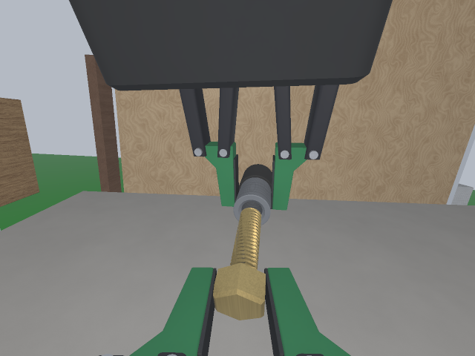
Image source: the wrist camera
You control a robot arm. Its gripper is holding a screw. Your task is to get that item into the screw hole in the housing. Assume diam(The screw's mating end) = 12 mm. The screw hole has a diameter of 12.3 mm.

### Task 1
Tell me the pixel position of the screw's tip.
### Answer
[250, 215]
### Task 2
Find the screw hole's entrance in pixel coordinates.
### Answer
[251, 211]
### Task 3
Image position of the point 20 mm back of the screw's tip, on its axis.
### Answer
[246, 244]
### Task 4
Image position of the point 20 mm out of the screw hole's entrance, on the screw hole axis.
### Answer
[247, 232]
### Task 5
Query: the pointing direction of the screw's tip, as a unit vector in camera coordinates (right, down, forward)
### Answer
[0.15, -0.54, 0.83]
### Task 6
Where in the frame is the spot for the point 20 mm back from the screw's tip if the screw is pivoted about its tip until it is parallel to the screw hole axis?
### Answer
[246, 238]
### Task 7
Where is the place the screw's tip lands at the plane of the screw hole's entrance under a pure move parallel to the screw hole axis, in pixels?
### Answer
[251, 209]
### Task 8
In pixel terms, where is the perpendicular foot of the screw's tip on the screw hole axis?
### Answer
[250, 217]
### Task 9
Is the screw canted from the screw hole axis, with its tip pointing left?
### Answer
yes
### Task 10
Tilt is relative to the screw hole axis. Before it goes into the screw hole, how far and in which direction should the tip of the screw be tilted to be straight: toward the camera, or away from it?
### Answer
11° away from the camera
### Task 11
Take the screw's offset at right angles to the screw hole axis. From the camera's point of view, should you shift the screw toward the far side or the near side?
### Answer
The far side
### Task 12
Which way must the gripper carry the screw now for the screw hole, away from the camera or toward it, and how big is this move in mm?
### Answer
Away from the camera, 1 mm.
